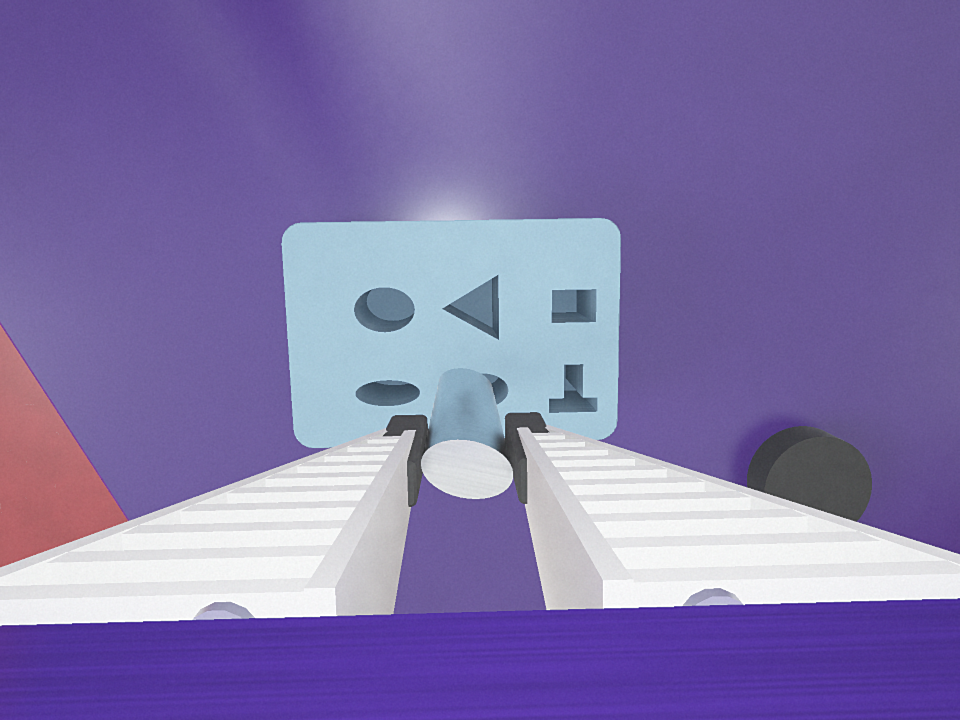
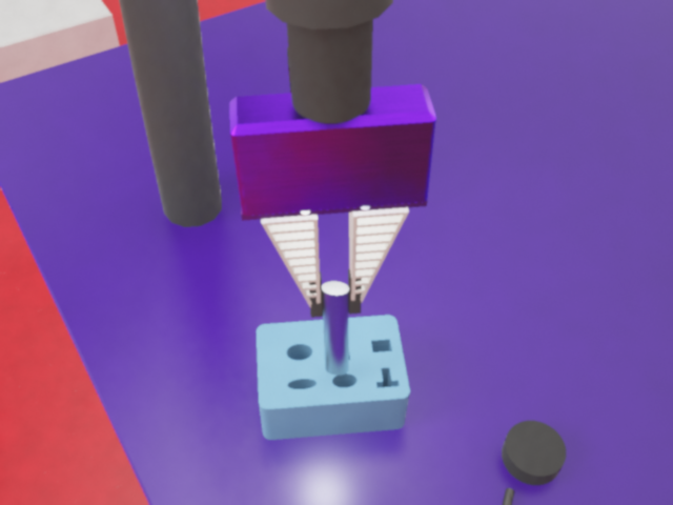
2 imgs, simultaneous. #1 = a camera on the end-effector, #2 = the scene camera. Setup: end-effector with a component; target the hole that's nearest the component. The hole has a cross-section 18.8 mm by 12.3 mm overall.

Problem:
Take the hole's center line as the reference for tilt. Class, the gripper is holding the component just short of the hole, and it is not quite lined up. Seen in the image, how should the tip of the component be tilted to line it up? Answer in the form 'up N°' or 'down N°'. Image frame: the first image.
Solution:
up 2°

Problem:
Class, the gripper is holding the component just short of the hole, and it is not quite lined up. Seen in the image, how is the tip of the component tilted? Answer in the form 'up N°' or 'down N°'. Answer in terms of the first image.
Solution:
down 2°

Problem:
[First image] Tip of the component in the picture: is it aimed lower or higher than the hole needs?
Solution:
lower

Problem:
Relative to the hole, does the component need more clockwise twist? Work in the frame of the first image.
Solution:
No.

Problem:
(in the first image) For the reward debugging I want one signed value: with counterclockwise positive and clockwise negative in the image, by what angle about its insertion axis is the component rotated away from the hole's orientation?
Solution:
-13°

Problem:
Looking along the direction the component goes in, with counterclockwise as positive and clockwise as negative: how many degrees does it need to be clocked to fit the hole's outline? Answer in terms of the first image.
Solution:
13°

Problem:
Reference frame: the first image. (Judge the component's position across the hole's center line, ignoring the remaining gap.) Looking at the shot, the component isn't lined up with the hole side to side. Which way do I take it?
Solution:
Right

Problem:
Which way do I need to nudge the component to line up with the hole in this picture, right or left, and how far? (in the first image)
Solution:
Right, 6 mm

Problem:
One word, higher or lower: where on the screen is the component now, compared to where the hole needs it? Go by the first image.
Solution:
higher

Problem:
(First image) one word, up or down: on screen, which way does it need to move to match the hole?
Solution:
down

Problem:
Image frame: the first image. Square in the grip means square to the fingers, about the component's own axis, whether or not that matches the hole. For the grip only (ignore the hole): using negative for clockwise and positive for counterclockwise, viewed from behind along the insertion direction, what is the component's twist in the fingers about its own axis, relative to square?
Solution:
-13°
